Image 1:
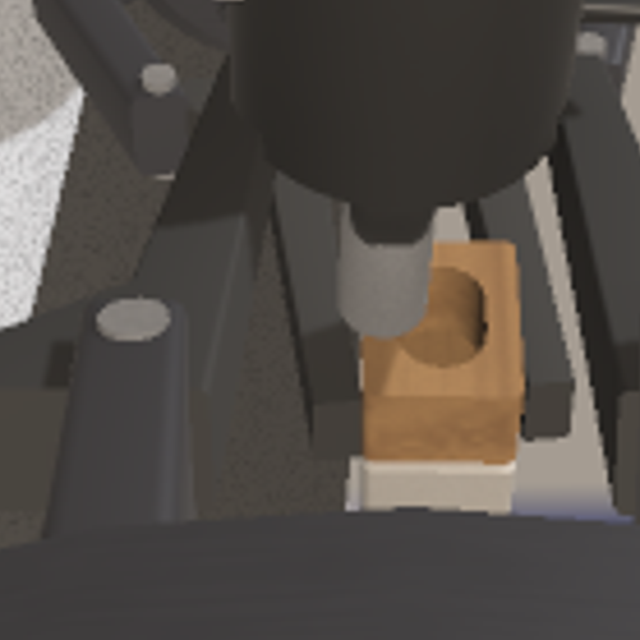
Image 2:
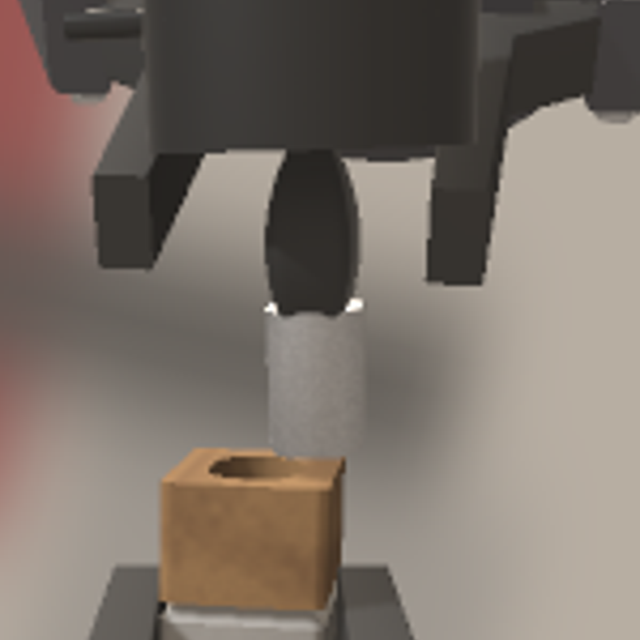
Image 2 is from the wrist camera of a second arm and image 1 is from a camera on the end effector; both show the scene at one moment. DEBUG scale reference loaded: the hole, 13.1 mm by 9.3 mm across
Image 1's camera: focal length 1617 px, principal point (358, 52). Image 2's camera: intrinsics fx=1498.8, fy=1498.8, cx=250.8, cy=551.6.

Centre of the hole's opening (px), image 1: (441, 315)
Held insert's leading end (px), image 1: (382, 291)
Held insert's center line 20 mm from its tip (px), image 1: (393, 151)
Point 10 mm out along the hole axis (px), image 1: (444, 253)
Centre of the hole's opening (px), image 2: (257, 467)
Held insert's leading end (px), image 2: (318, 446)
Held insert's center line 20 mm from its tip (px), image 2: (314, 240)
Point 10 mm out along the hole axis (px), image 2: (259, 367)
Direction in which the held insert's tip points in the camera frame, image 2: [0.03, 0.96, 0.27]
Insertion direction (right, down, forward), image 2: [-0.02, 0.97, 0.24]
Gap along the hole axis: 3 mm
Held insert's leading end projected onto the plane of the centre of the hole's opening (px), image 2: (317, 471)
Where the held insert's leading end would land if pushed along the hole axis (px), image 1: (382, 306)

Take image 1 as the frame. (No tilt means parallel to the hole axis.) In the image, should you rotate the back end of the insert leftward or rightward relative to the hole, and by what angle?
Leftward, 2°

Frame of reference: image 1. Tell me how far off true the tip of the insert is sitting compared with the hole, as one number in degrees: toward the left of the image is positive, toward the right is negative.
2°

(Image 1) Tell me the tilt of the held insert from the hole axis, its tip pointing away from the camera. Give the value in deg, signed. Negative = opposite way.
-3

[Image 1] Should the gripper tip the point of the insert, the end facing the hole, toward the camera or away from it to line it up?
Away from it

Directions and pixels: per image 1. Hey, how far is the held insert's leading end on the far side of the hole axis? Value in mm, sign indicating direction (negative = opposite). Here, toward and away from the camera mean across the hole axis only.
+1

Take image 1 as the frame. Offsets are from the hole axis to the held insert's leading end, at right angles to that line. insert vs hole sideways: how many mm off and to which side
6 mm, left

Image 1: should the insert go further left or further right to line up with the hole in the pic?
further right

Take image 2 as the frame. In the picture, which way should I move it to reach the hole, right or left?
left

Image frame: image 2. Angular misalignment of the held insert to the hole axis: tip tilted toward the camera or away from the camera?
Away

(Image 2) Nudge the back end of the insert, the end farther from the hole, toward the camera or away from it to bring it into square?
Away from it
